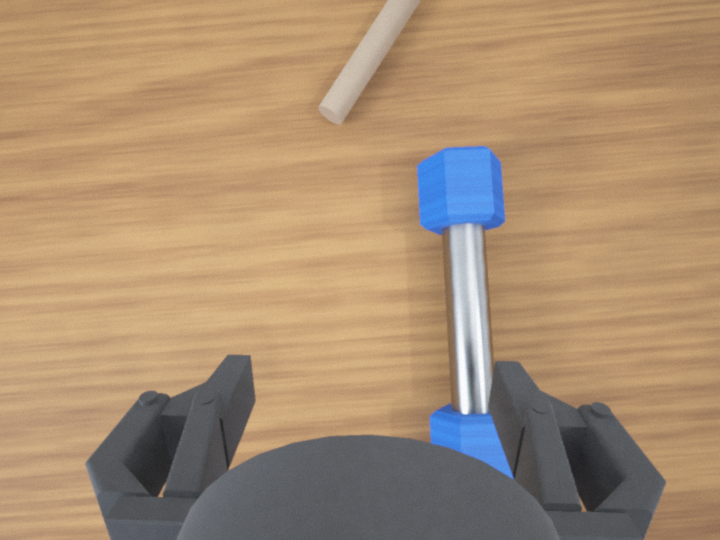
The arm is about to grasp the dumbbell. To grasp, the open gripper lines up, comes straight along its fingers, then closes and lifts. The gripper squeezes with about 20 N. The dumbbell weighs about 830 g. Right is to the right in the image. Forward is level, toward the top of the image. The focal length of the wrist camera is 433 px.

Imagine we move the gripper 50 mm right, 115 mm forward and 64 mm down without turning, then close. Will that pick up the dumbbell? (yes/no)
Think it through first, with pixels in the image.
Open fingertips: (395, 125) and (550, 127)
Their height above the table: 58 mm
Way in: clear.
Between the pads: nothing. They close 24 mm to the side of it.
Answer: no
